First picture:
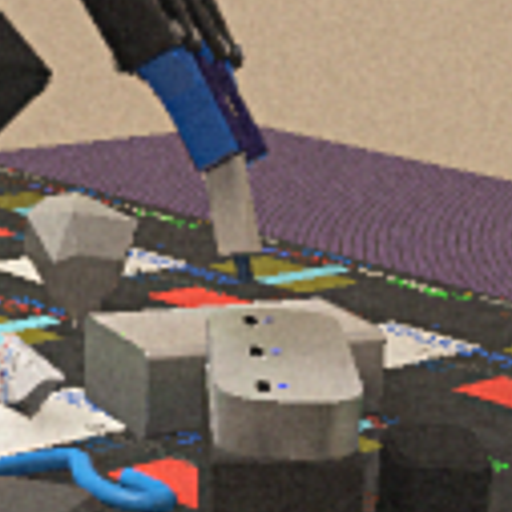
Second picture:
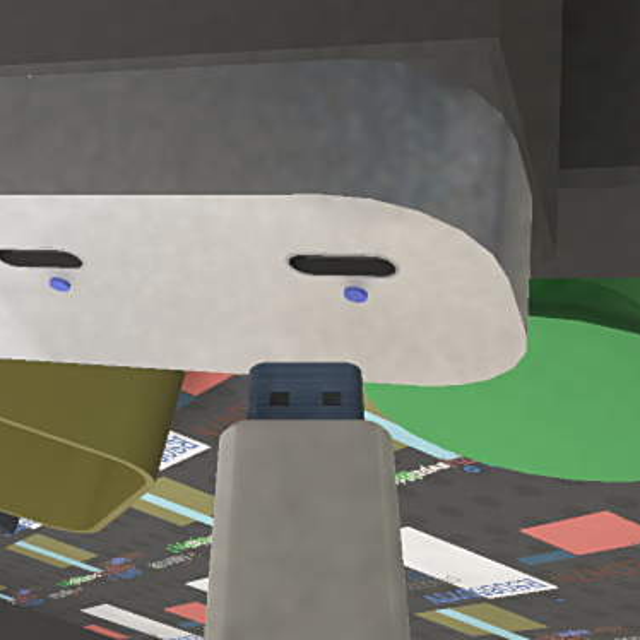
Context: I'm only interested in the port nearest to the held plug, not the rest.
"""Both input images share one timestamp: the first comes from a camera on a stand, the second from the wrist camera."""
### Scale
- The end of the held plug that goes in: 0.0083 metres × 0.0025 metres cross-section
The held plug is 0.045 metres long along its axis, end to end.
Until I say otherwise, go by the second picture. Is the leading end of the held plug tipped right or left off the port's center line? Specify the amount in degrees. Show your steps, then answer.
Leading end at [305, 371]
10 mm back along its center line: [306, 499]
If it were straight, that would be at [276, 517]
The difference has a component of 25.4 px right
At about 15.31 px/mm, that's 25.4 / 15.31 = 1.7 mm
Its tail end leans asin(1.7 / 10) = 10° that way, so its leading end points left
Answer: 10° left
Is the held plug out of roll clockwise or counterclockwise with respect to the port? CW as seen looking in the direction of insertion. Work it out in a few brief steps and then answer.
Across its leading end, its midline runs from [249, 371] to [361, 371]
Matched to the port, that would run from [252, 381] to [359, 360]
So it's rolled about 16° clockwise
Answer: Clockwise
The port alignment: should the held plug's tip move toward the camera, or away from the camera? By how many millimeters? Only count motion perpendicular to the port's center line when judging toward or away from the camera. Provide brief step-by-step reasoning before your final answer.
The second picture: leading end at [305, 371], port at [341, 265]
The first picture: leading end at [246, 283], port at [250, 320]
Let g be the gap along the axis, d the offset away from the second picture's camera, and s the offset to the right in the second picture
s ≈ -1.2 mm
In the second picture it looks 7.9 mm out along the axis: 0.89 g + 0.46 d = 7.9
In the first picture it looks -1.4 mm across the axis (right is positive): 0.95 d + 0.31 s = -1.4
Solving: g = 9.4 mm, d = -1.1 mm
Answer: 1.1 mm away
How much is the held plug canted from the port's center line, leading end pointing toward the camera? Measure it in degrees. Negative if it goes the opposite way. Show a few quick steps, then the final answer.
If it were straight, the held plug would be seen about 68° from end-on
It's seen about 51° from end-on
Its tail end leans 68 - 51 = 17° toward the camera, so its leading end points away from the camera
Answer: -17
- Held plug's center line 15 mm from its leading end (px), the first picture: [234, 221]
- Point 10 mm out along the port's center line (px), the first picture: [252, 280]
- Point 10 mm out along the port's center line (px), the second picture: [319, 387]
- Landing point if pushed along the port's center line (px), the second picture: [327, 255]
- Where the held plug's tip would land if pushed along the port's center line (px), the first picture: [244, 321]
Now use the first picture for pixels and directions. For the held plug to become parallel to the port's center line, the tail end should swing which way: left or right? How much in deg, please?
14° right
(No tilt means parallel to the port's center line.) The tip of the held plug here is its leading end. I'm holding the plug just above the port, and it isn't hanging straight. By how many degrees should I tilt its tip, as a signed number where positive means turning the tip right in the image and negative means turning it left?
-14°
